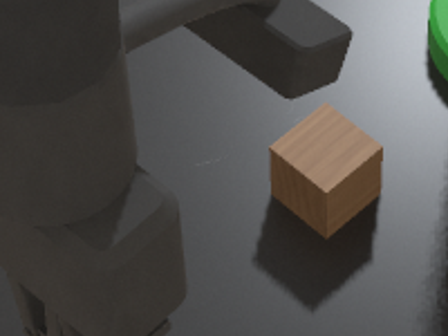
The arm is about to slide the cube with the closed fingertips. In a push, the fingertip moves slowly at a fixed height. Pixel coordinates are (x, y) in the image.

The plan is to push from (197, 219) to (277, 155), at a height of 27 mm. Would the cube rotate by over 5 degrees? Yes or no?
Yes

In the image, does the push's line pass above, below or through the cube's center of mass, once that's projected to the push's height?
Above it

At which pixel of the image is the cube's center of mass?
(326, 170)
